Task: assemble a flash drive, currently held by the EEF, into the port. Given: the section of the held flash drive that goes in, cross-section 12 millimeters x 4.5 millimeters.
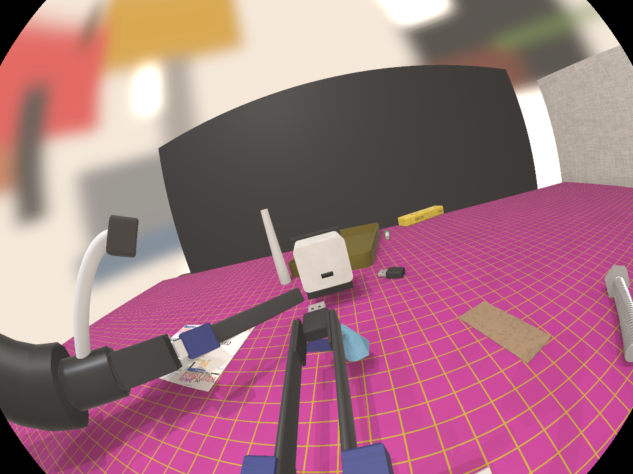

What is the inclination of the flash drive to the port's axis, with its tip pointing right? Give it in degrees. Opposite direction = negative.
4.6
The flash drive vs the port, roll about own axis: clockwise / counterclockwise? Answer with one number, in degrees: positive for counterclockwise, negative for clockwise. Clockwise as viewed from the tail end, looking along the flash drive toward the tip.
6.0
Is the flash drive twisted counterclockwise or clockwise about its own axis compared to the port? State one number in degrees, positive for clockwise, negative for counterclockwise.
-6.0
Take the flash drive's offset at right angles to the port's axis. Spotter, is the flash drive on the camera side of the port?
Yes
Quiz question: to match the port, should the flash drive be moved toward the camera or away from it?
Away from it
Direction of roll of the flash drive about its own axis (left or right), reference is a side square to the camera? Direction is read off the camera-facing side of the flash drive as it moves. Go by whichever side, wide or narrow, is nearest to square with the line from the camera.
left
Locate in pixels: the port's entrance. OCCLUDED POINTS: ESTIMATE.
(327, 274)
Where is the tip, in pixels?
(317, 305)
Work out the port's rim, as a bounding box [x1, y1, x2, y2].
[320, 271, 333, 278]
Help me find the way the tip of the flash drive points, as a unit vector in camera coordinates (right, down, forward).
[0.00, -0.28, 0.96]
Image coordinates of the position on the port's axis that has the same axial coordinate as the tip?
(336, 305)
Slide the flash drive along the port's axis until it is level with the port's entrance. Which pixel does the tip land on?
(313, 275)
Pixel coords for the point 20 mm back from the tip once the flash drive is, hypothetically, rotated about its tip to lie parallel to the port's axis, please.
(318, 319)
